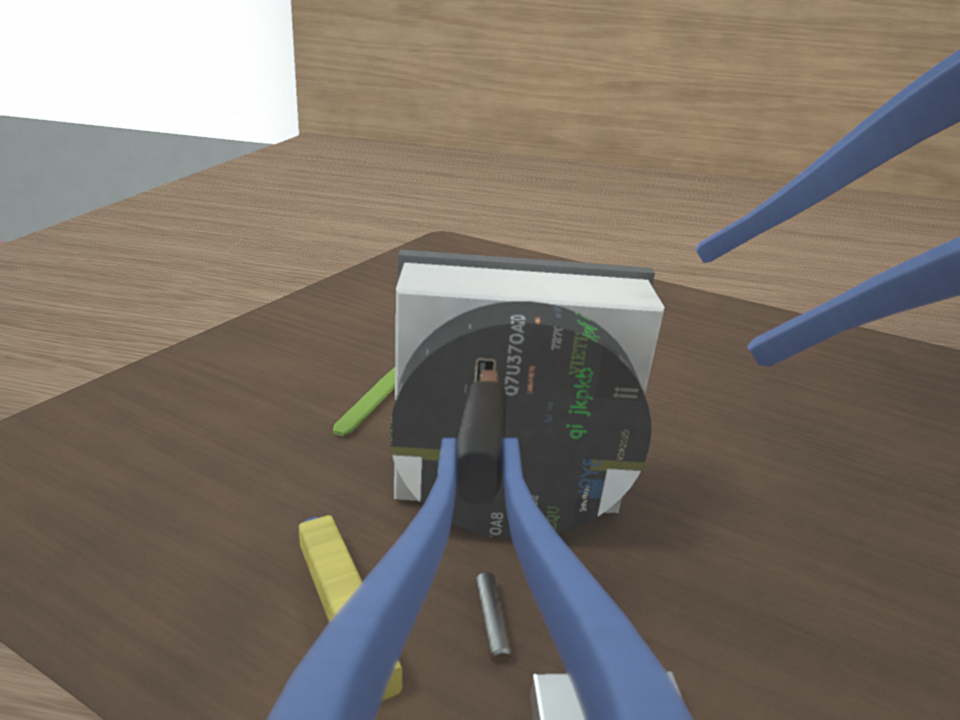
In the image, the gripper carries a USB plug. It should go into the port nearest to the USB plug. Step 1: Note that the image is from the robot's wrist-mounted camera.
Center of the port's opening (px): [484, 377]
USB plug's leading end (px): [489, 390]
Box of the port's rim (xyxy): [475, 359, 494, 395]
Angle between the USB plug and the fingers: 4.4 deg
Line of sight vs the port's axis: 29.9 deg
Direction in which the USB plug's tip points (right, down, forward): [0.06, -0.30, 0.95]

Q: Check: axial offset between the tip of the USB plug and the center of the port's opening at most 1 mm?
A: No
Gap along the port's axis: 15 mm
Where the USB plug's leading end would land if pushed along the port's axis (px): [489, 364]
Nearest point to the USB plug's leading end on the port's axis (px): [484, 404]

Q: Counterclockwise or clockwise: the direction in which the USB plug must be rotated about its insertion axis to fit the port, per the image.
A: clockwise

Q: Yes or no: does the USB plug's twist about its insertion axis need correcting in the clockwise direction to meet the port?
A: Yes

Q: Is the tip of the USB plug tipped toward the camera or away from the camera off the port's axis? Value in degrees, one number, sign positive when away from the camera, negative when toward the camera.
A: 10.8

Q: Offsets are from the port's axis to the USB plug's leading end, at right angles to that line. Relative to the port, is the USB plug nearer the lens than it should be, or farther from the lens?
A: Nearer

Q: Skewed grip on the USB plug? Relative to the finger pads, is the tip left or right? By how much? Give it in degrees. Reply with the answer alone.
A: 3.6 deg right

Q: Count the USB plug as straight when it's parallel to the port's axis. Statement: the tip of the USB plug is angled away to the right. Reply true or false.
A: true
